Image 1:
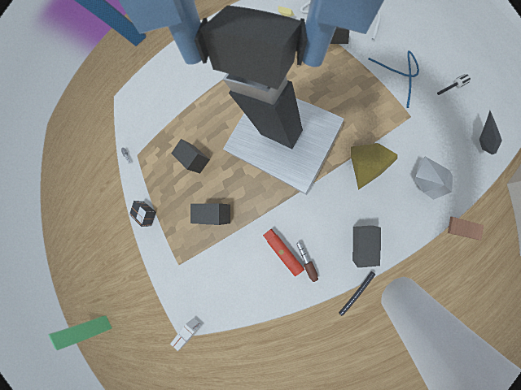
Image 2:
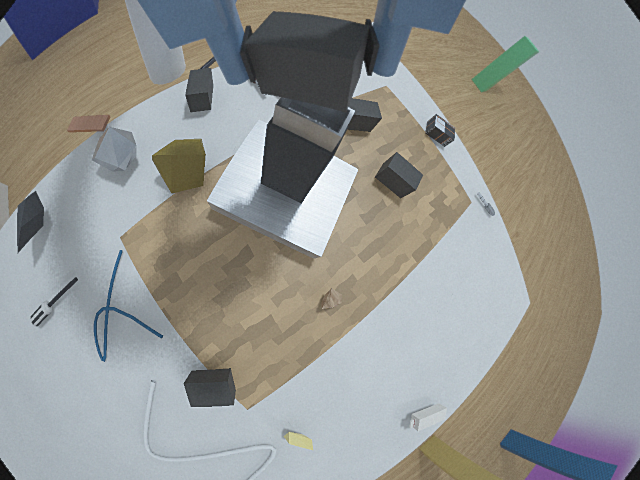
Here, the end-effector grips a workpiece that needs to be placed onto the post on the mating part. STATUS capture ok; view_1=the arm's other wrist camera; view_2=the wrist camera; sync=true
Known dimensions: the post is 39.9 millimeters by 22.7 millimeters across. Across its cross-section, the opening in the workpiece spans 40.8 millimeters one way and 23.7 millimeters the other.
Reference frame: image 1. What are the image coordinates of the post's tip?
(251, 72)
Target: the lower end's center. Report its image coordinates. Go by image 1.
(253, 64)
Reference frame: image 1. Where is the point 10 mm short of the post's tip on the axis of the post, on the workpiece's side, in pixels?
(247, 64)
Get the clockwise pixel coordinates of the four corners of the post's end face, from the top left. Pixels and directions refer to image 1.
(238, 57), (283, 68), (267, 92), (222, 79)
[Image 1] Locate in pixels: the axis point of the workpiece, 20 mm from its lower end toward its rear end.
(252, 41)
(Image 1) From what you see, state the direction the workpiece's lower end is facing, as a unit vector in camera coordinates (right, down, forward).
[0.01, 0.10, 1.00]
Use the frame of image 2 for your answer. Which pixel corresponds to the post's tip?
(316, 106)
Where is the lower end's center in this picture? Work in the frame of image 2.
(311, 83)
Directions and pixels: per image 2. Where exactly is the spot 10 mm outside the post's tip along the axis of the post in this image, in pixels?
(321, 95)
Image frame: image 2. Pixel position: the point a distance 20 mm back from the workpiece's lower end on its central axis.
(310, 55)
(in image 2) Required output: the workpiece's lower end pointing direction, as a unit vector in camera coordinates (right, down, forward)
[0.01, 0.10, 1.00]
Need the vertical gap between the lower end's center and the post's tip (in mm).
14
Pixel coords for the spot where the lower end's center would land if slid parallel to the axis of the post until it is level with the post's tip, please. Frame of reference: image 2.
(305, 99)
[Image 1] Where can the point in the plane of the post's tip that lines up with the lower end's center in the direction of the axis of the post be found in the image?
(259, 76)
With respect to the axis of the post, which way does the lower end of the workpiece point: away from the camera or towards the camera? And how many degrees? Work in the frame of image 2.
6° away
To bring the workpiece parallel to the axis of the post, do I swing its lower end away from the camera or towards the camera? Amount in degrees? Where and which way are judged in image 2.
6° towards
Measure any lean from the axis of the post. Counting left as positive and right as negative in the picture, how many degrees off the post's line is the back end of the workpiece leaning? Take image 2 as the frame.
14°
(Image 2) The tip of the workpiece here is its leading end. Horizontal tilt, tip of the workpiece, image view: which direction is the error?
Right
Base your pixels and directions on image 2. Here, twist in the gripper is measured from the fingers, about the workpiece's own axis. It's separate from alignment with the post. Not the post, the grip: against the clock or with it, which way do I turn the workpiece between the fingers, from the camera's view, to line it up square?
against
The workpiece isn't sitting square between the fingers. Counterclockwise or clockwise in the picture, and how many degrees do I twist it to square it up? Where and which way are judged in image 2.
Counterclockwise, 22°
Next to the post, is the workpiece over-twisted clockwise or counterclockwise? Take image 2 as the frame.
counterclockwise
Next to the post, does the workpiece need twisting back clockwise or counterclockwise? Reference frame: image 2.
clockwise
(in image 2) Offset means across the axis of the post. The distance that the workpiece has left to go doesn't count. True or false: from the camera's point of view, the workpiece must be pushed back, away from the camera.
False
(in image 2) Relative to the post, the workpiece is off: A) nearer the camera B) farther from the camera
B
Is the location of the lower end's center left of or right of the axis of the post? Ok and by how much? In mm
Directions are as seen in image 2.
7 mm left
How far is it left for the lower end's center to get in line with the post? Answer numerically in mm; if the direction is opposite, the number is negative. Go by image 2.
-7
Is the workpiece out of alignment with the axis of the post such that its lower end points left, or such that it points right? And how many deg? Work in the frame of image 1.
15° left
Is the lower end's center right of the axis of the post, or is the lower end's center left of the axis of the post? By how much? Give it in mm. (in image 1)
4 mm right
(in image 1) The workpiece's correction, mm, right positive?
-4 mm
